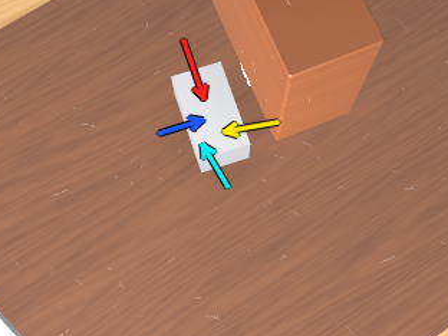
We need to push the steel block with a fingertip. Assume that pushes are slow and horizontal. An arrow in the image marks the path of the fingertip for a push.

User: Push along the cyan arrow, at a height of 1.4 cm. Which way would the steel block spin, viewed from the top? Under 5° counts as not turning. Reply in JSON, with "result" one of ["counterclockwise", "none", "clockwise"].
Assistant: {"result": "clockwise"}

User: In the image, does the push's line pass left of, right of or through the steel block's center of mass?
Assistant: Left of it

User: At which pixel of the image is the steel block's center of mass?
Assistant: [210, 117]

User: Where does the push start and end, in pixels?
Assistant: From [227, 186] to [202, 145]
